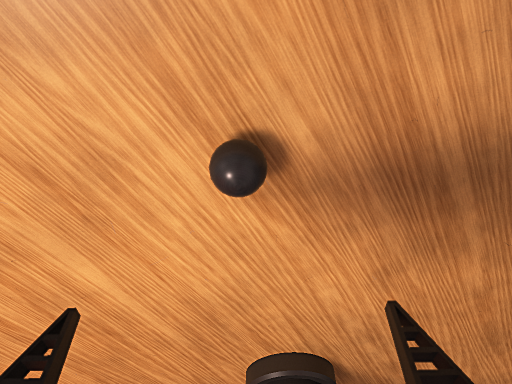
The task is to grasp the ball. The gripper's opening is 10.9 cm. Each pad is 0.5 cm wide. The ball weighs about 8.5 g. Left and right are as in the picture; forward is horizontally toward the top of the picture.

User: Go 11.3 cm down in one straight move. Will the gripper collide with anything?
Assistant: Yes.
